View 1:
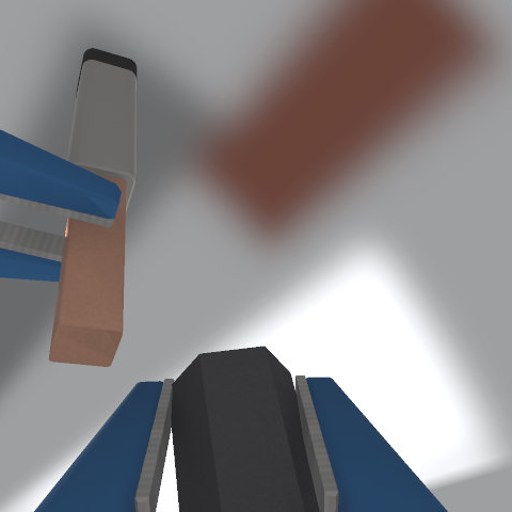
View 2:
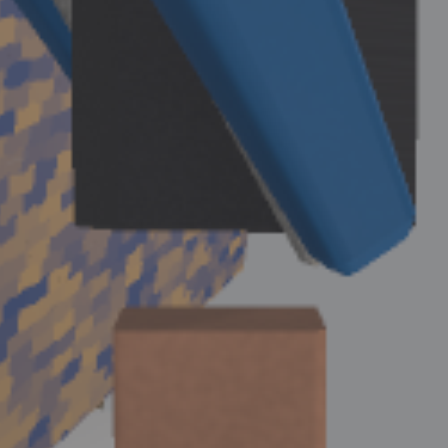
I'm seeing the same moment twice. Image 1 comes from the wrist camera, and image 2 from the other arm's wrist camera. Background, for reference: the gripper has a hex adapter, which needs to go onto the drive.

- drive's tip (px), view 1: (85, 346)
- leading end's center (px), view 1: (230, 379)
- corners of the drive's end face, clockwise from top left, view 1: (57, 323), (123, 331), (110, 367), (48, 361)
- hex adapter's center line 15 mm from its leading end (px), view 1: (241, 443)
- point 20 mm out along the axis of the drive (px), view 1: (77, 439)
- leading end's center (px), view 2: (241, 227)
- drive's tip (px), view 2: (219, 318)
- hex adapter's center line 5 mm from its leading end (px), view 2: (241, 163)
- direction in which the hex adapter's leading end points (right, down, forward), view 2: [0.00, 0.99, 0.11]
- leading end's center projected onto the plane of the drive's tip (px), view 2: (241, 268)
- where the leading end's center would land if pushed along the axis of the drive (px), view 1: (228, 366)

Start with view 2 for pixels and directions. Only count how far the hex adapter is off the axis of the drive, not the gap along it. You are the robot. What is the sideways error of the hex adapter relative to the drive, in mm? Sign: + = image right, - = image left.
+2 mm

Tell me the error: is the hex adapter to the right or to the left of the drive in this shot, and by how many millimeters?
To the right, 2 millimeters

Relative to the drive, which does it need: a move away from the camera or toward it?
toward

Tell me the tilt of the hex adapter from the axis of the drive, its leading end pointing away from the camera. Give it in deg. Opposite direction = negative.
-3

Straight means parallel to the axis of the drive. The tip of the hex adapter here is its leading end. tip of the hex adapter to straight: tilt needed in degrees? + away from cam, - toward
+3°

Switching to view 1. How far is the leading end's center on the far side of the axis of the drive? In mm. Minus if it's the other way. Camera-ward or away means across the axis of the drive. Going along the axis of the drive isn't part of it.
11

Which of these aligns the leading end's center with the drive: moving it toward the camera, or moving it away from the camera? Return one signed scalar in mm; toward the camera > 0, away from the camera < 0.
11
